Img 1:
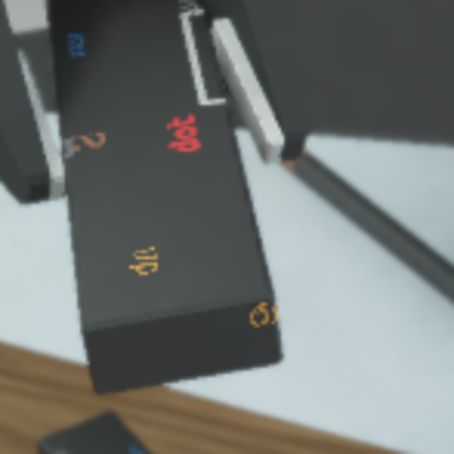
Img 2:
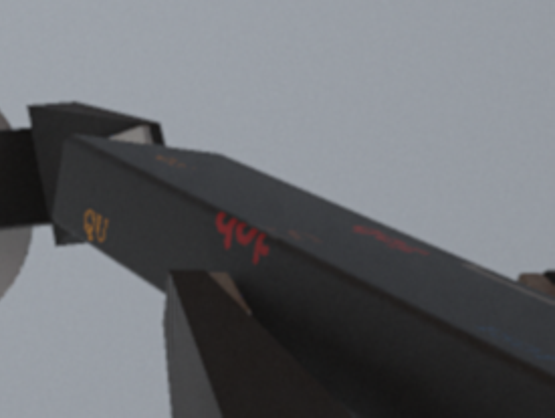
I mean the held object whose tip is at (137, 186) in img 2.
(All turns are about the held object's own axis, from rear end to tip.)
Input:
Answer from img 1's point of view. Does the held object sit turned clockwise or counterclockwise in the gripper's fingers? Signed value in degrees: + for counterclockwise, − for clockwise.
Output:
10
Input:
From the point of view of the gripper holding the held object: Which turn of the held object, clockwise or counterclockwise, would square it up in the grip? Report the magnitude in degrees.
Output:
counterclockwise, 10 deg
